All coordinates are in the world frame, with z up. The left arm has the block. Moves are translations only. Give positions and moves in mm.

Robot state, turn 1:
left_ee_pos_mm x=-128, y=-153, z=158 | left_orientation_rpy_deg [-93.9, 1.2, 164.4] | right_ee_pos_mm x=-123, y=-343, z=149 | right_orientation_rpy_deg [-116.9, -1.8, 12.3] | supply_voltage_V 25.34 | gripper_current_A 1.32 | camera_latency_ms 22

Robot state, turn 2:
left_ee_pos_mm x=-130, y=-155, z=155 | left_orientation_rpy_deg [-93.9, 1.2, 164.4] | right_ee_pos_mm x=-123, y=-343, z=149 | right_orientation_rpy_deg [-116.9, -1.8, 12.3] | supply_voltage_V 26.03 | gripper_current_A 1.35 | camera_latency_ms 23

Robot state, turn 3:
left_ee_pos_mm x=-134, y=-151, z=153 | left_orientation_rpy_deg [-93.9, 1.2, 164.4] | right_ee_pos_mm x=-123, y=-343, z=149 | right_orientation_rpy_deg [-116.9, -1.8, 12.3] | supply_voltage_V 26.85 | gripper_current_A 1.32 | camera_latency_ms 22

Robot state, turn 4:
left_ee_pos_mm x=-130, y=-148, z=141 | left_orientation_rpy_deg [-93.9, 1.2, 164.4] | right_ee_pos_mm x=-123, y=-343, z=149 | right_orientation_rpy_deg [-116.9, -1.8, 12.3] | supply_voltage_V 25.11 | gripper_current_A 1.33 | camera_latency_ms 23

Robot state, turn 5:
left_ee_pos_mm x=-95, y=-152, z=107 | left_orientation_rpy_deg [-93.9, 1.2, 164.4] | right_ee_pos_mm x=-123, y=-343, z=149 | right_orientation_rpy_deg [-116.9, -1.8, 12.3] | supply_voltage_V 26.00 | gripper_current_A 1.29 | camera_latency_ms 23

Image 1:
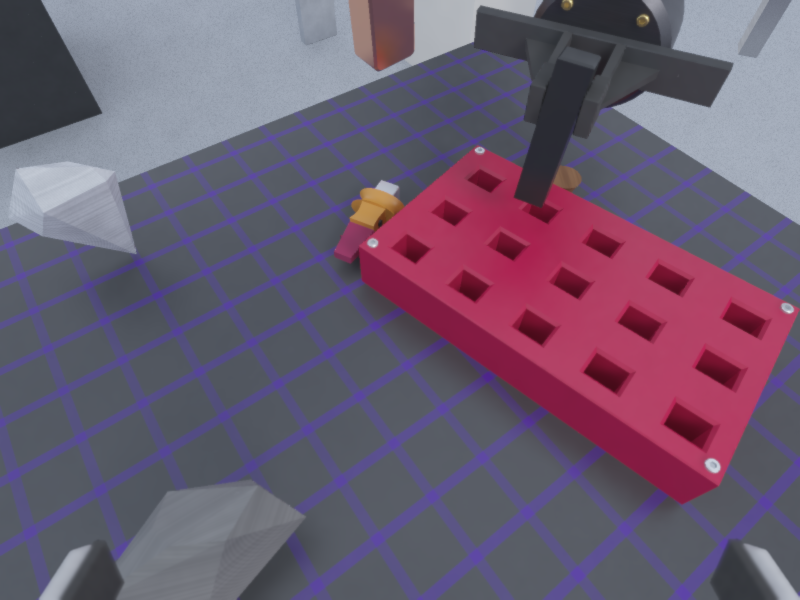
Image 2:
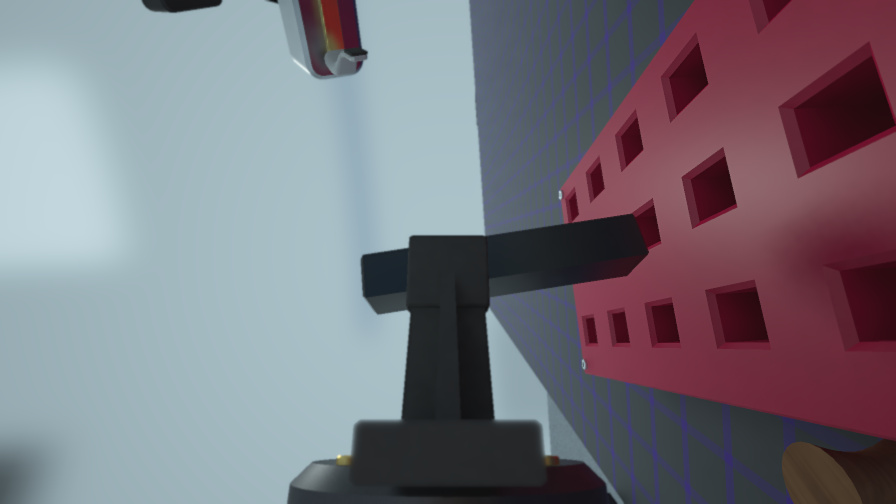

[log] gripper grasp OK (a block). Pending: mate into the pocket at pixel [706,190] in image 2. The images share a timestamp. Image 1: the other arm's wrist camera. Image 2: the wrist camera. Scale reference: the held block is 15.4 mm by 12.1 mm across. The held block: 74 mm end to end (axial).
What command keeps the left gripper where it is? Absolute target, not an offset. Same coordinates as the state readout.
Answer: x=-95, y=-152, z=107
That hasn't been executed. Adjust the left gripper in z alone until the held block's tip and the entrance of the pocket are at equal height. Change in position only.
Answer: x=0, y=0, z=-24
